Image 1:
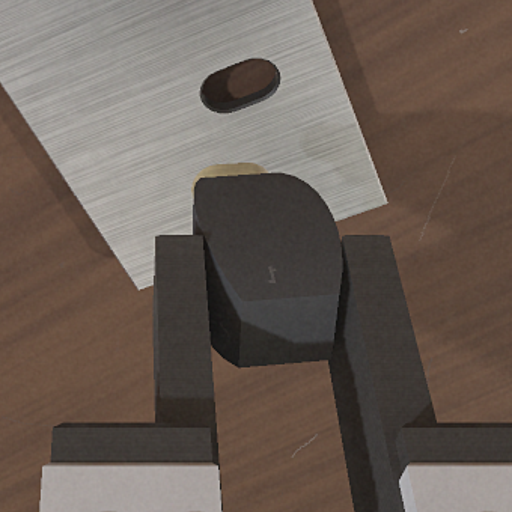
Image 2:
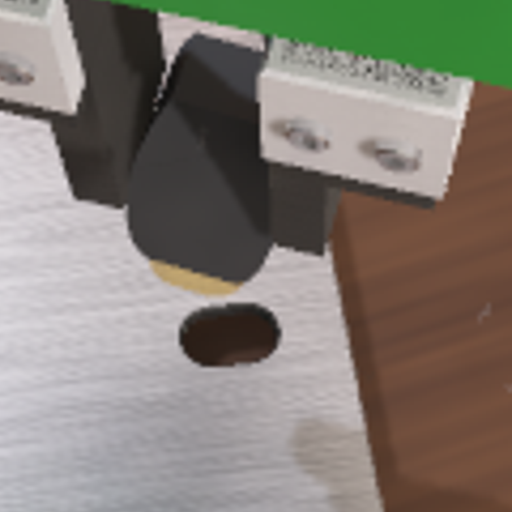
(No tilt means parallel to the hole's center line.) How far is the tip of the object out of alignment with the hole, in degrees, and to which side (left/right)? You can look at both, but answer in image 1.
5 degrees, left
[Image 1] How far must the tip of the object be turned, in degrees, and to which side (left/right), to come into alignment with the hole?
5 degrees, right
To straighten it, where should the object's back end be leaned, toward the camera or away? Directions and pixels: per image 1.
It should be leaned away from the camera.
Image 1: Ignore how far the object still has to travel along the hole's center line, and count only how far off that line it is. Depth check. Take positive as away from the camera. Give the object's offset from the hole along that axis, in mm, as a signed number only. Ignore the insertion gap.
+1.7
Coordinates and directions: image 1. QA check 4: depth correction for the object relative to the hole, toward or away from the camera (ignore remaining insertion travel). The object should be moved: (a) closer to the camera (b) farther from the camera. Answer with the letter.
a
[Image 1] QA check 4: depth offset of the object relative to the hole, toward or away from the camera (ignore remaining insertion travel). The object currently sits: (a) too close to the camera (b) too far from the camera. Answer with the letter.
b
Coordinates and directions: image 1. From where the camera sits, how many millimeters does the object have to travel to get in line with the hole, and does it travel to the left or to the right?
5.1 mm, to the right
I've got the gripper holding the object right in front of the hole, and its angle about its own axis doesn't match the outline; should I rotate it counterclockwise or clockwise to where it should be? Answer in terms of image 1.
Rotate it 24° counterclockwise.
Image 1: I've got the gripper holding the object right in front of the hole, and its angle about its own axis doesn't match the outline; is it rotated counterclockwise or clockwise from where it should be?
It's rotated 24° clockwise from where it should be.
